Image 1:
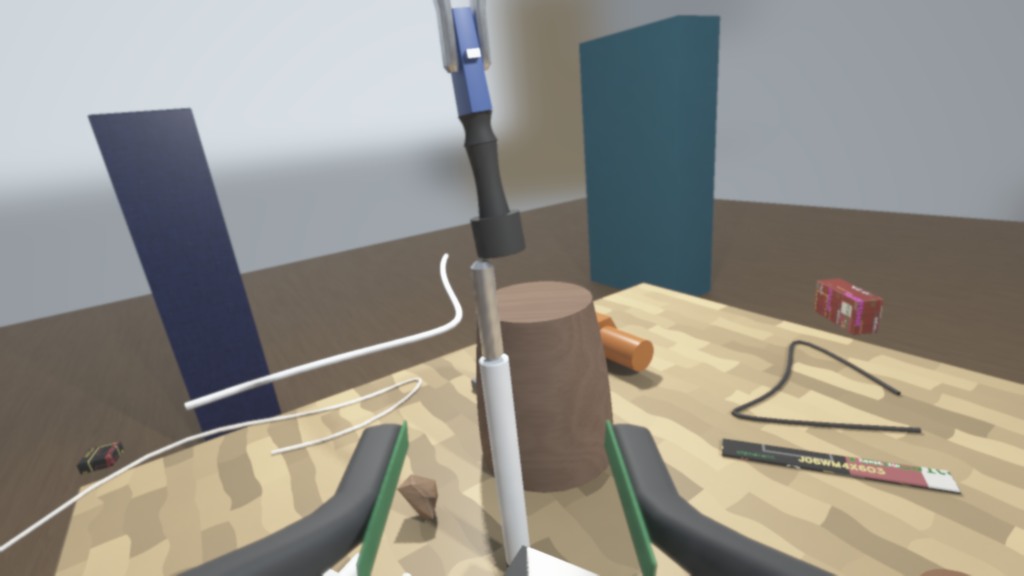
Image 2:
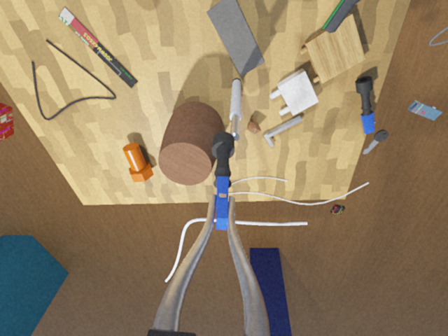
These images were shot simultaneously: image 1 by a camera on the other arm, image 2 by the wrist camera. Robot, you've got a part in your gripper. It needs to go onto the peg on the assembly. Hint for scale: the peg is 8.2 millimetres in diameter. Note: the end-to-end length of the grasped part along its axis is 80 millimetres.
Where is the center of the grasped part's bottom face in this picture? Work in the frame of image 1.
[501, 252]
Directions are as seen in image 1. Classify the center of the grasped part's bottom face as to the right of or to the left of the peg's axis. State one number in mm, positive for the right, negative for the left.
7.8
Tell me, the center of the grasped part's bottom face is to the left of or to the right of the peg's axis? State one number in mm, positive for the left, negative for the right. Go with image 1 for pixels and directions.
-7.8
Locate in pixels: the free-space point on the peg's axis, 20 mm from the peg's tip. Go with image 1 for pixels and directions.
[474, 205]
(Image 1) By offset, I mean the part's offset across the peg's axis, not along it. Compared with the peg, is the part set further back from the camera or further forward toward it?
Further back
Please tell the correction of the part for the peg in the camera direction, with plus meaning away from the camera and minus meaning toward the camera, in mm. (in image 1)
-5.6 mm
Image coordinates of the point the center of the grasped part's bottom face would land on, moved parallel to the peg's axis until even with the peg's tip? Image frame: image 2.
[223, 139]
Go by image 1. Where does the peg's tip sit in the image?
[481, 261]
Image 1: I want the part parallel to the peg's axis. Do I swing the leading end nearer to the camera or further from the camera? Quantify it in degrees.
Further, 4°
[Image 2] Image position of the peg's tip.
[234, 138]
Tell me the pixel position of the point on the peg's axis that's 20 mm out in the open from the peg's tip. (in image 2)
[234, 151]
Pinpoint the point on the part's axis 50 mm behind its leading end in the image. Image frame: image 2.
[222, 184]
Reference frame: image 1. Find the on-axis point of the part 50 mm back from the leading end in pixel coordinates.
[474, 110]
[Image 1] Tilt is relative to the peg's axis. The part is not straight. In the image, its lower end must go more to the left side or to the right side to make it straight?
left
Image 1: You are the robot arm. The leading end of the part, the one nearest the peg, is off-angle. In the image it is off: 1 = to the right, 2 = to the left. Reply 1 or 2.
1
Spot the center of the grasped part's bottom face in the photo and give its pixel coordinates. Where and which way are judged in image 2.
[223, 140]
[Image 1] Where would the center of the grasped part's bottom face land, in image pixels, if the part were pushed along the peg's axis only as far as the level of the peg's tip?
[502, 255]
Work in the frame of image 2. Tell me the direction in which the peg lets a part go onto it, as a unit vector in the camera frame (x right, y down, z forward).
[0.06, -0.61, 0.79]
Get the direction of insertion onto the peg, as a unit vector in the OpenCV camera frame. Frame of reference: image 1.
[0.10, 0.94, 0.33]
